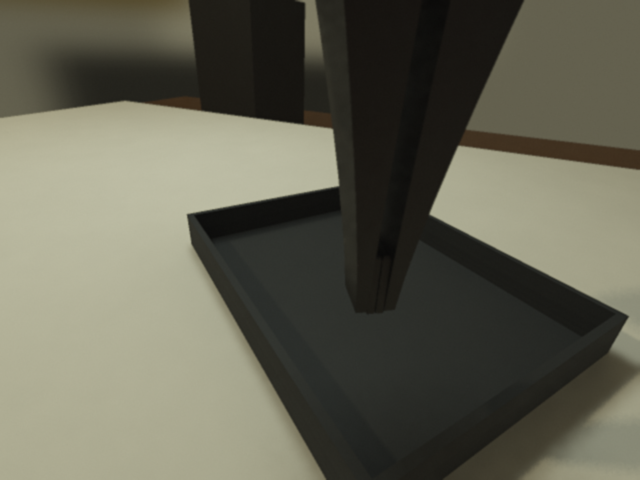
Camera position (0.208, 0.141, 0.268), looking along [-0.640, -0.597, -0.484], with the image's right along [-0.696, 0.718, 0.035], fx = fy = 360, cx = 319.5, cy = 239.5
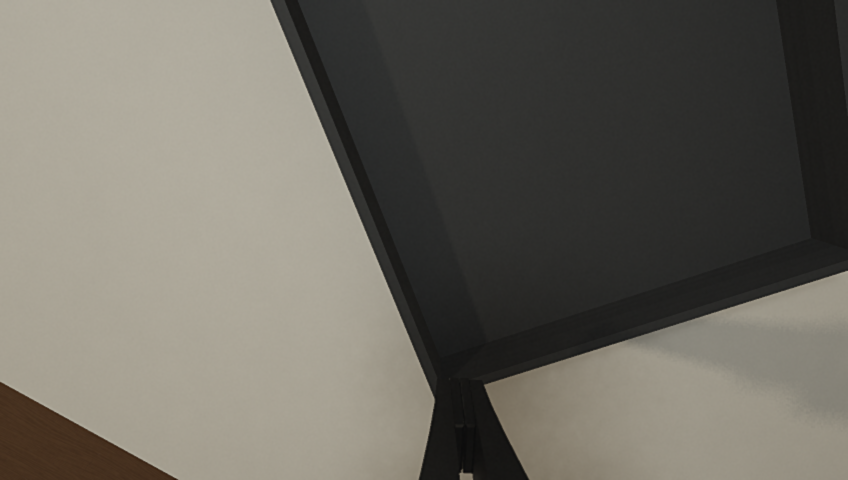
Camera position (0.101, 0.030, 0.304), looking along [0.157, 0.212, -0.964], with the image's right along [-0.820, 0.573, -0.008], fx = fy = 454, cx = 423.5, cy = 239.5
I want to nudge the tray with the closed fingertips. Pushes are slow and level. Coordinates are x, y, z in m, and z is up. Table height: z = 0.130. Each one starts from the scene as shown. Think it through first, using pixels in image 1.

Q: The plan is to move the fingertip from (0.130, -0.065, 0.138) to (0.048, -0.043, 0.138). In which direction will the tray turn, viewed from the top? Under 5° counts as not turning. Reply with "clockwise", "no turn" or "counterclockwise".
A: Center of mass: (362, 280)
Path: (170, 261) to (287, 233)
Looking along the push, its line passes 0.076 m left of the center of mass.
Pushing on the left turns it clockwise.
Answer: clockwise

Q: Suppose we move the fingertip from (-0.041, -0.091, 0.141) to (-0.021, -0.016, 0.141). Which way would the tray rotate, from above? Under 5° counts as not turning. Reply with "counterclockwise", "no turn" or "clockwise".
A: Center of mass: (362, 280)
Path: (322, 186) to (370, 215)
Looking along the push, its line passes 0.058 m left of the center of mass.
Pushing on the left turns it clockwise.
Answer: clockwise

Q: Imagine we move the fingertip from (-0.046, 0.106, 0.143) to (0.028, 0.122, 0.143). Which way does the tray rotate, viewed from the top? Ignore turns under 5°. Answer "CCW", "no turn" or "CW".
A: Center of mass: (362, 280)
Path: (538, 260) to (527, 323)
Looking along the push, its line passes 0.091 m left of the center of mass.
Pushing on the left turns it clockwise.
Answer: CW

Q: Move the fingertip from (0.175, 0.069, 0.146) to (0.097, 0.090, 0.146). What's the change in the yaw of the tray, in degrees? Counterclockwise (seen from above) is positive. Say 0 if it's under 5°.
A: Center of mass: (362, 280)
Path: (223, 445) to (400, 356)
Looking along the push, its line passes 0.065 m right of the center of mass.
Pushing on the right turns it counterclockwise.
Answer: 19

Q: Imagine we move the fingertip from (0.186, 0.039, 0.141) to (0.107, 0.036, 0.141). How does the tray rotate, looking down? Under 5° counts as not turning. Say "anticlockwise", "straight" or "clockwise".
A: Center of mass: (362, 280)
Path: (155, 417) to (302, 316)
The line of the push goes through the center of mass.
That leaves almost no lever to turn it.
Answer: straight

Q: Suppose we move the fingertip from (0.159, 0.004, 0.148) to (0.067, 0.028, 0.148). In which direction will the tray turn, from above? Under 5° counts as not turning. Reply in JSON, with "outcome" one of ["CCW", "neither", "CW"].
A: Center of mass: (362, 280)
Path: (175, 322) to (342, 269)
Looking along the push, its line passes 0.002 m left of the center of mass.
That leaves almost no lever to turn it.
Answer: {"outcome": "neither"}

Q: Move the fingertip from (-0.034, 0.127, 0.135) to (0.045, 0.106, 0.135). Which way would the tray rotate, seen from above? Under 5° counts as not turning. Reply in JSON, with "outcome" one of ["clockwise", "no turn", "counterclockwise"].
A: Center of mass: (362, 280)
Path: (563, 290) to (479, 335)
Looking along the push, its line passes 0.068 m left of the center of mass.
Pushing on the left turns it clockwise.
Answer: {"outcome": "clockwise"}
